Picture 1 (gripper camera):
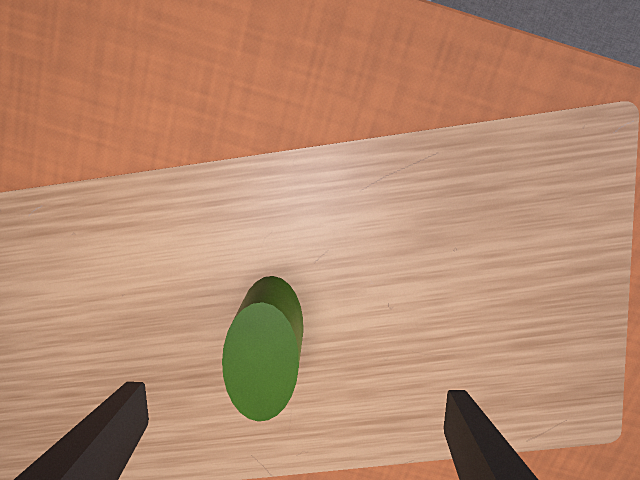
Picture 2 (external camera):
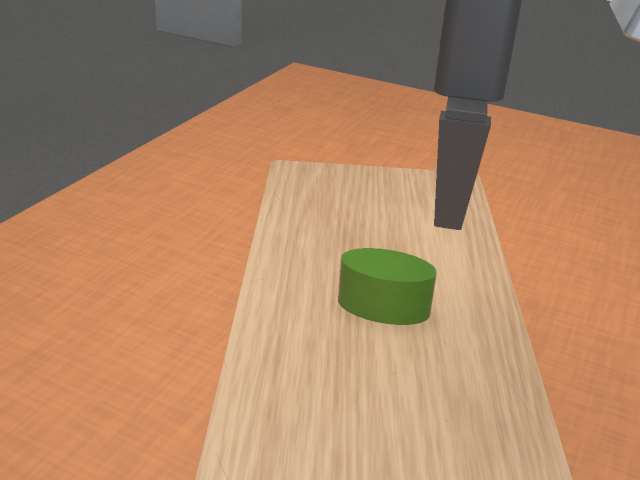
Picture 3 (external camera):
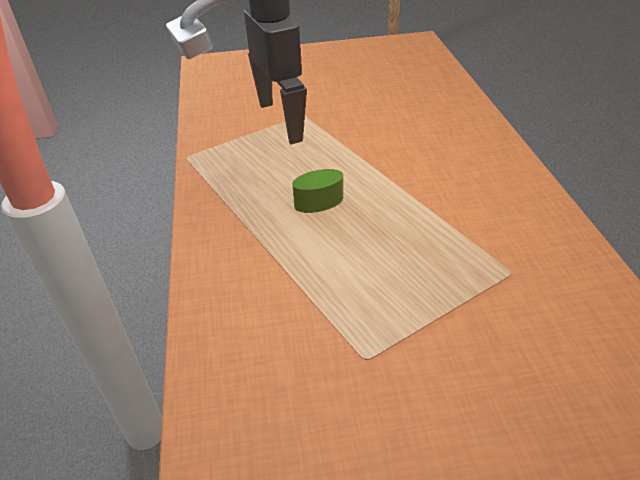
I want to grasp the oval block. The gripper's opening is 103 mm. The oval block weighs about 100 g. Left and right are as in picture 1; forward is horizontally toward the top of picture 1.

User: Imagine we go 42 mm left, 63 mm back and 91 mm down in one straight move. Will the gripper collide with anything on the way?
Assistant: No
